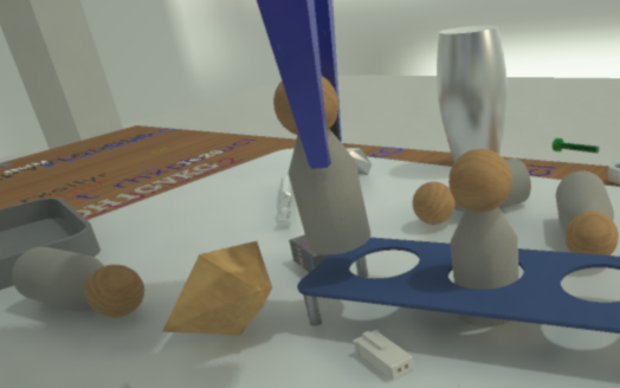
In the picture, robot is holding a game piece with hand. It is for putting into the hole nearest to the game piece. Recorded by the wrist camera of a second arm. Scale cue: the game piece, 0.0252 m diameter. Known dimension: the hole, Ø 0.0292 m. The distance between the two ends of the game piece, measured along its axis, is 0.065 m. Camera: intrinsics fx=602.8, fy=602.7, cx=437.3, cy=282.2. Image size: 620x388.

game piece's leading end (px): (340,240)
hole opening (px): (384,261)
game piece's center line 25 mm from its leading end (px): (325,181)
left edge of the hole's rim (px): (349,267)
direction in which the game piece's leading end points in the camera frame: [0.14, 0.86, 0.49]
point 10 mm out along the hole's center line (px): (381,239)
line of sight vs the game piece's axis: 67°
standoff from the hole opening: 12.4 mm
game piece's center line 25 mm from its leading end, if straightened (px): (329,180)
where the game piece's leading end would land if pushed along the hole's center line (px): (345,268)

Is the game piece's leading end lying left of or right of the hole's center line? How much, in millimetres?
left, 16.2 mm

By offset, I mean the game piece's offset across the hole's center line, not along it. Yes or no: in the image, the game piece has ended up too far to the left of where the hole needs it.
Yes

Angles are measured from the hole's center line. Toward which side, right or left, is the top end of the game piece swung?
left

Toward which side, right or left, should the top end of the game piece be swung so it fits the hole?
right
